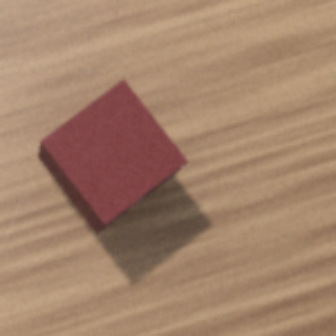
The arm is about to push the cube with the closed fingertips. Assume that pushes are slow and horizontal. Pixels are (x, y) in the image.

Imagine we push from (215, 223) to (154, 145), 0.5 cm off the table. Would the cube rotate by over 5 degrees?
Yes.
